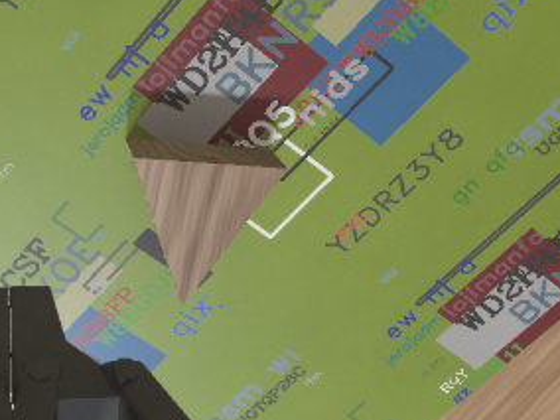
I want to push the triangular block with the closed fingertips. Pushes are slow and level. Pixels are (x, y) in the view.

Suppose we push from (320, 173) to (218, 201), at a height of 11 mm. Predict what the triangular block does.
It slides, and turns counterclockwise by about 30° (seen from above).
